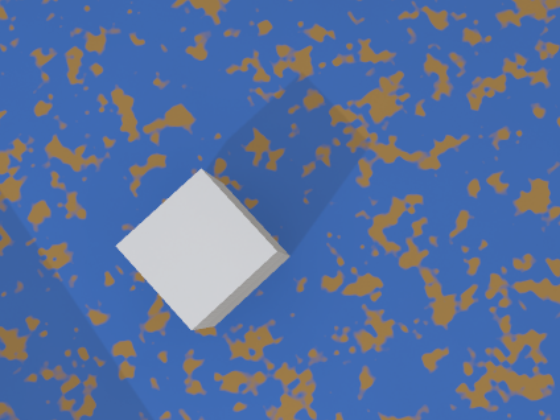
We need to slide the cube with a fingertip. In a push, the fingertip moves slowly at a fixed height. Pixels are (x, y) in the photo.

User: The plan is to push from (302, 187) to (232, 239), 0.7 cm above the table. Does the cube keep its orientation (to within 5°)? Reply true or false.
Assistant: true
